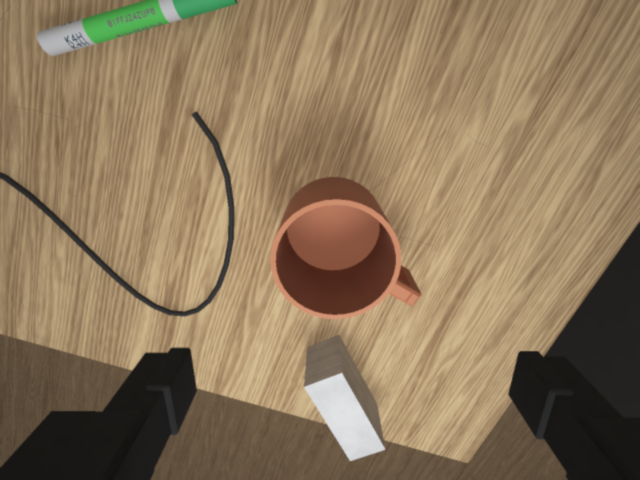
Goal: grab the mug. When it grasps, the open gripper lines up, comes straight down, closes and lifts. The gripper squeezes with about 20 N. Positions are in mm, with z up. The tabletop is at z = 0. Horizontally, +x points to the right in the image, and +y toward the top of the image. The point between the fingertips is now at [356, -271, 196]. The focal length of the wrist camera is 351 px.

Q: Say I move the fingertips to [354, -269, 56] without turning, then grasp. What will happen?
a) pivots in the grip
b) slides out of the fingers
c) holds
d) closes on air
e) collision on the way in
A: c
